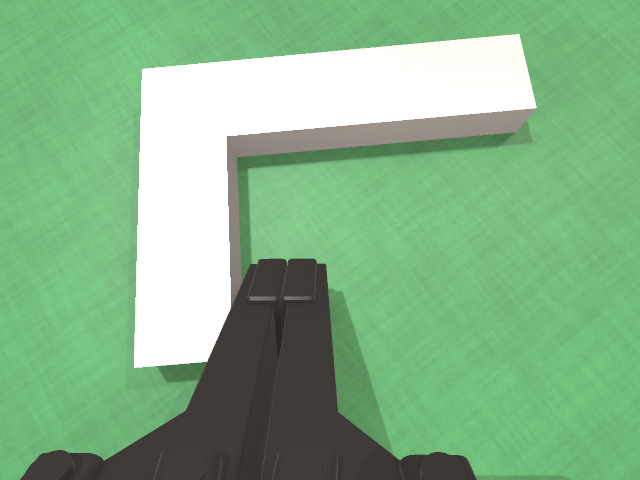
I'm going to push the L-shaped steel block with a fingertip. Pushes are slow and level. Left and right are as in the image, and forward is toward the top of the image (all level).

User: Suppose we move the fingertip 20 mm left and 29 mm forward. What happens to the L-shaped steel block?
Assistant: It slides, and turns clockwise by about 20° (seen from above).

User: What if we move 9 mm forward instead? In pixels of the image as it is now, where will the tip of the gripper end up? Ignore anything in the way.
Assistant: (290, 262)
